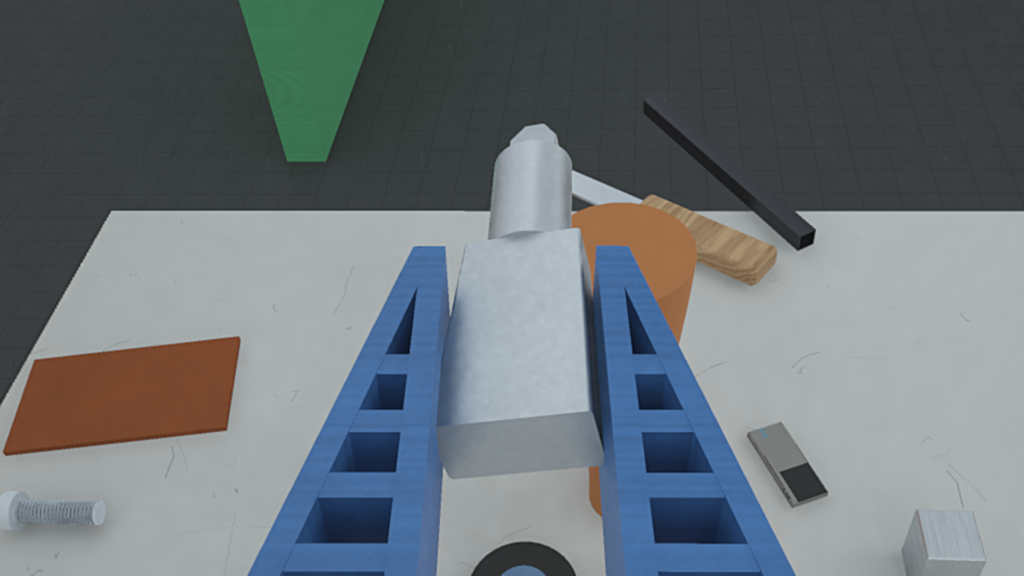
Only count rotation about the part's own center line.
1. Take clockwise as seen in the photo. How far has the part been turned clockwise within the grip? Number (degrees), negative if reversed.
-13
